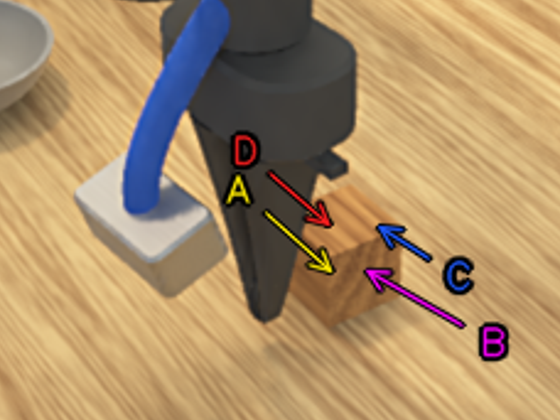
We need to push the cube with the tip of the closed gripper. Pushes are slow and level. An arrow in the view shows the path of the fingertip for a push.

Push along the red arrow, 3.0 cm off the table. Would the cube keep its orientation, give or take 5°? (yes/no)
yes
